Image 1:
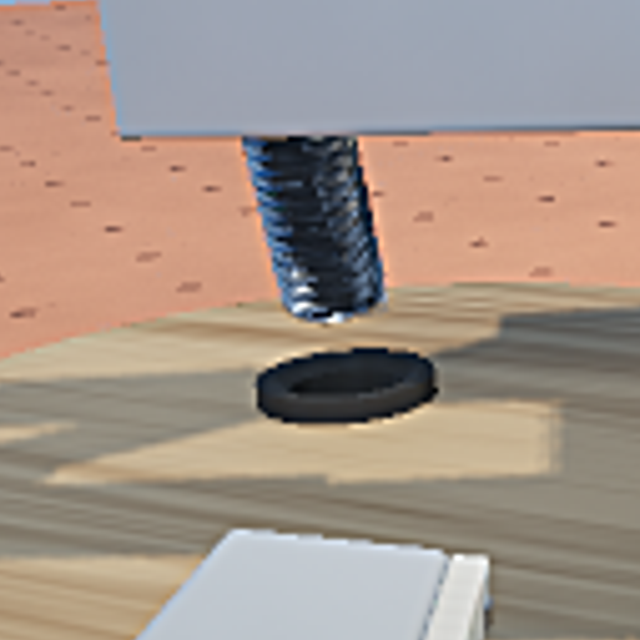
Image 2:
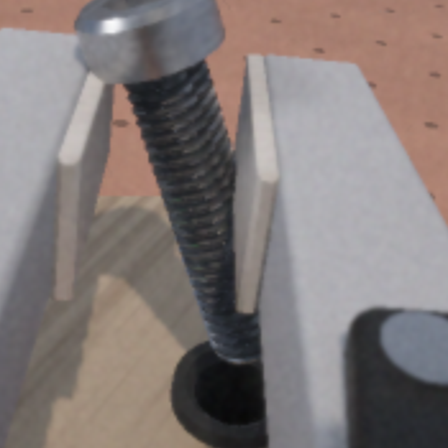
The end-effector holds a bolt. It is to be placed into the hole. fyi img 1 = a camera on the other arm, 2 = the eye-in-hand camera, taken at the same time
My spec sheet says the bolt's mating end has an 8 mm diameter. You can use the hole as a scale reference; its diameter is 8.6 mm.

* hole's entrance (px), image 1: [346, 374]
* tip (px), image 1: [334, 294]
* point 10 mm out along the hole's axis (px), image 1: [331, 245]
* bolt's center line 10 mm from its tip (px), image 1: [309, 181]
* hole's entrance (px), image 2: [236, 384]
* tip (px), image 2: [249, 336]
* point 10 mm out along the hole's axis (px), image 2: [248, 307]
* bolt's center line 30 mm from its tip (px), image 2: [167, 78]
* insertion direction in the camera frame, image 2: [-0.13, 0.93, 0.34]
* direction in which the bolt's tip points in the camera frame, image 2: [0.24, 0.91, 0.33]
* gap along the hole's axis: 6.1 mm
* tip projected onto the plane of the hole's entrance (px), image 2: [242, 382]
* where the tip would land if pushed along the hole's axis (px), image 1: [343, 371]

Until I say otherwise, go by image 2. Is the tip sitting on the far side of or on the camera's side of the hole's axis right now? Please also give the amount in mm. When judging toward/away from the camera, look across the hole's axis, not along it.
far side, 0.4 mm

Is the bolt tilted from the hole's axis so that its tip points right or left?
right

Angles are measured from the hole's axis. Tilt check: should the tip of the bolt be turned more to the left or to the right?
left

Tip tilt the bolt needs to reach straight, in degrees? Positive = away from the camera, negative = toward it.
-2°

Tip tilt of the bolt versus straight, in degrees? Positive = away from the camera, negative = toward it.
+2°
